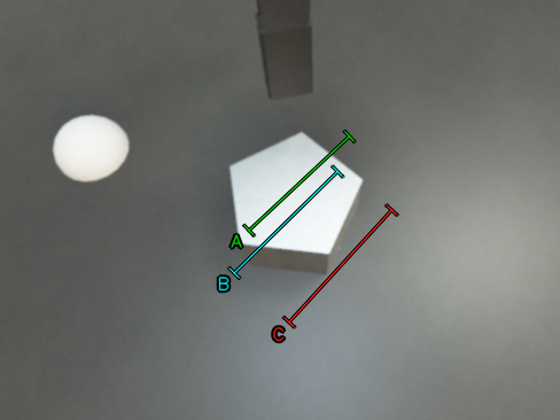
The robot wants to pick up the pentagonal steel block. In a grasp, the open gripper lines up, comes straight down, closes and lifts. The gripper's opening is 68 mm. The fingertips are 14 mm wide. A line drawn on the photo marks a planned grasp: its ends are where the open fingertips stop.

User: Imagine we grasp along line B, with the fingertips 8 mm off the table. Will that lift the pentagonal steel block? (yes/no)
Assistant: yes
